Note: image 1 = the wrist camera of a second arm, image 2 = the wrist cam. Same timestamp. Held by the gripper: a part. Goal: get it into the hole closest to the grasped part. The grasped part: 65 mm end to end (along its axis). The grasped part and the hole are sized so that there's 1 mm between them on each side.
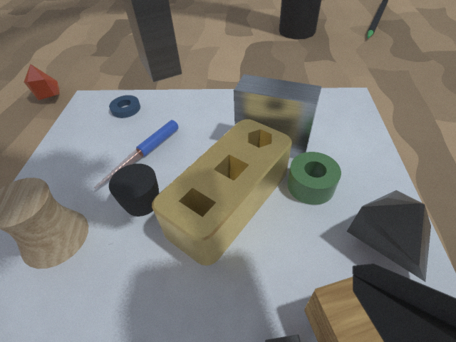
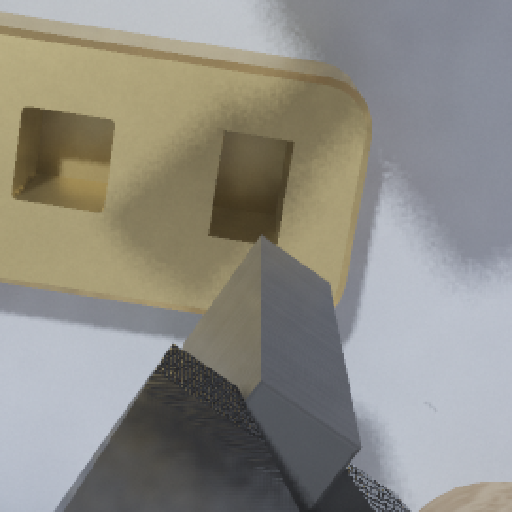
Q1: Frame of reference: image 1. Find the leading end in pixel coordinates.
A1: (160, 68)
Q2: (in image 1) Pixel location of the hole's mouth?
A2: (197, 201)
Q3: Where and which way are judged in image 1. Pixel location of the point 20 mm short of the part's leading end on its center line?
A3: (146, 7)
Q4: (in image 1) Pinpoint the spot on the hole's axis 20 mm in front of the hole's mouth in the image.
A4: (192, 180)
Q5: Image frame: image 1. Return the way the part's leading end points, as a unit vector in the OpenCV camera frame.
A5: [0.05, 0.66, 0.75]
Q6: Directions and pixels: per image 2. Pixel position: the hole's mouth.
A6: (250, 189)
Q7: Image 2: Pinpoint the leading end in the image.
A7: (255, 312)
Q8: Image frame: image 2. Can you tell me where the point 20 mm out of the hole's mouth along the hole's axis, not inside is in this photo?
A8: (250, 208)
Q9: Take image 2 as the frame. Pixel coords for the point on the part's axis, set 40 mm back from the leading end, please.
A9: (254, 405)
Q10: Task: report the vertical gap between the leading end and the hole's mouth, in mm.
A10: 83.8 mm
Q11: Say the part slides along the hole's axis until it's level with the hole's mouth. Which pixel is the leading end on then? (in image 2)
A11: (257, 201)
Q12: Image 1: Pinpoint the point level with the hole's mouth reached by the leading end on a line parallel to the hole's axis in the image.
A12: (193, 201)
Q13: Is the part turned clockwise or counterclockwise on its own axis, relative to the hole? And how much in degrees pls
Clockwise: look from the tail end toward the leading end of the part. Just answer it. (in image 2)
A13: clockwise, 26°
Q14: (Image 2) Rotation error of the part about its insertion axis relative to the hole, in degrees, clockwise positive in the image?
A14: +26
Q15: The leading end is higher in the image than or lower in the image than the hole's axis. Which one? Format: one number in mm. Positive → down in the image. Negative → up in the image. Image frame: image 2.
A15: 2.1
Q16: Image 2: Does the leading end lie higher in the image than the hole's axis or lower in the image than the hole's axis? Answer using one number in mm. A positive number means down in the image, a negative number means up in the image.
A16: 2.1
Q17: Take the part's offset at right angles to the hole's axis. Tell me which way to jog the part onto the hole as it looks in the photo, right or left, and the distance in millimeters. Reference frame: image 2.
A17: Left, 1.2 millimeters
